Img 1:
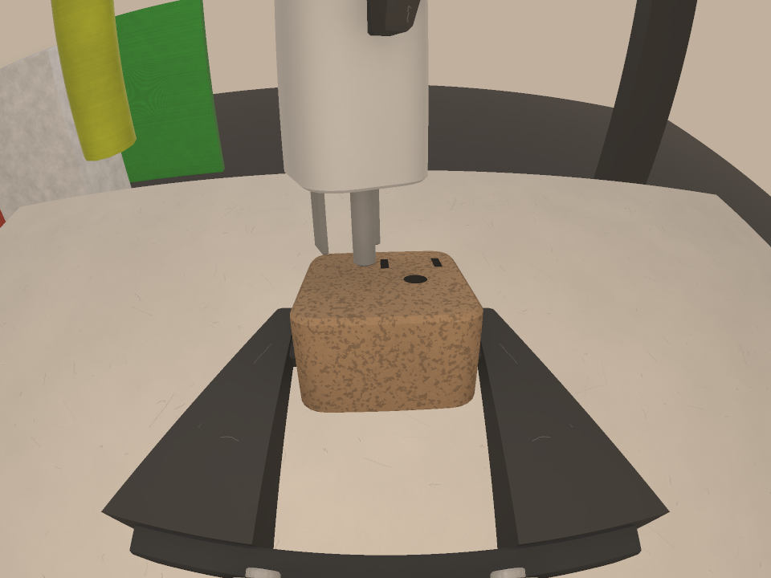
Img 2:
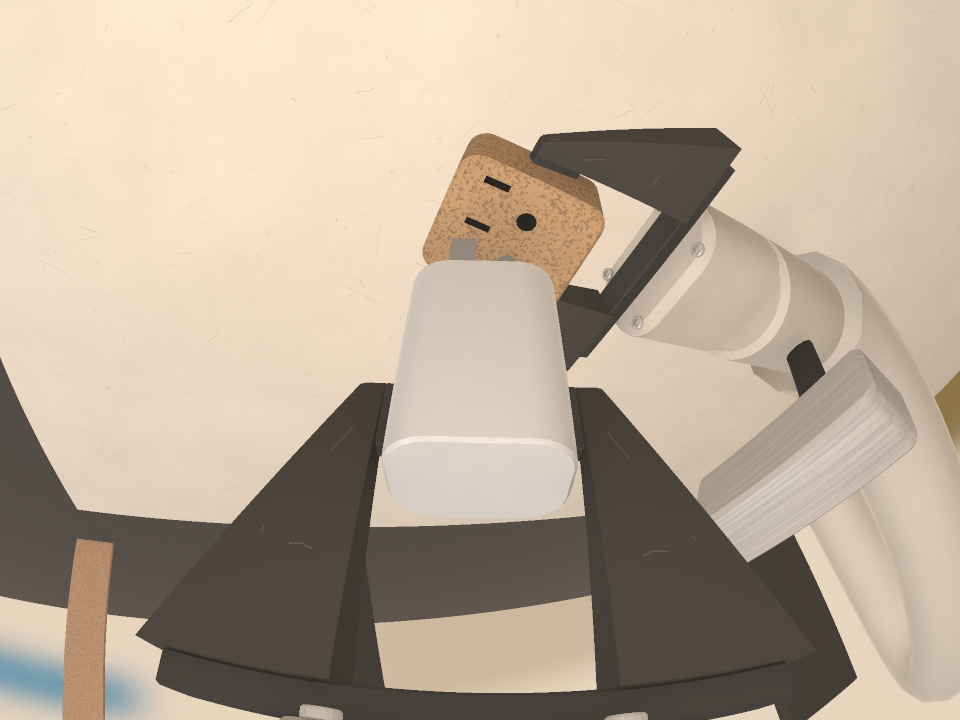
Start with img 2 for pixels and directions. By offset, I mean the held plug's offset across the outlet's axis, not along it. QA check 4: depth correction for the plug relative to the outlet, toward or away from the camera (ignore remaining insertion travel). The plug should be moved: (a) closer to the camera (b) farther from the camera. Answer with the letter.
a

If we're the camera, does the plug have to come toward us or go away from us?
toward us

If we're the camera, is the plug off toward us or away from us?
away from us

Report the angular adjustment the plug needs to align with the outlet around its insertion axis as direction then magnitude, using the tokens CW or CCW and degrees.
CW 22

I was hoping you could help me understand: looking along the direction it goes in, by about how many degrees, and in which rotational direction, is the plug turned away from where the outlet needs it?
22° counterclockwise

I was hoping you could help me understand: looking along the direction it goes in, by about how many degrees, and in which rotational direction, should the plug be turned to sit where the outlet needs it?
22° clockwise

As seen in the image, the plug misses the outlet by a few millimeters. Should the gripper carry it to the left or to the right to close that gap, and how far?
To the right, 3.0 mm

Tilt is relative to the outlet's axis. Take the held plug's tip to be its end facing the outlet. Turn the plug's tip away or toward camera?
away

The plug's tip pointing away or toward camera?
toward

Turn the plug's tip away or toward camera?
away

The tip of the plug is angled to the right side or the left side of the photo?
It is angled to the left side.

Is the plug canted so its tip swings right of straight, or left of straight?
Left

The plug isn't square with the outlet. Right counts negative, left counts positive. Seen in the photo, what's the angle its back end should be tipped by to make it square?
6°
